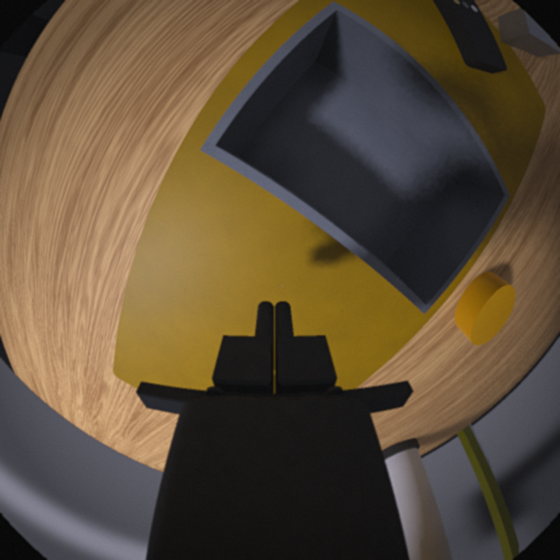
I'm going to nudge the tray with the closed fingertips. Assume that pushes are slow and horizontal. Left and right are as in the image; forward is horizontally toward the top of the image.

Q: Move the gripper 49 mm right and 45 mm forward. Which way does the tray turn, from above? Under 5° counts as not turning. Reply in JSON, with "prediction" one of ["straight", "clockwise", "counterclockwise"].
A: {"prediction": "counterclockwise"}

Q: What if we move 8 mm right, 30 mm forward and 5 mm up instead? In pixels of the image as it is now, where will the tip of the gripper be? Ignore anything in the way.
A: (291, 259)

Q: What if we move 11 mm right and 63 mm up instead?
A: (309, 421)

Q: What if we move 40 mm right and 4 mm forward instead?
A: (350, 302)
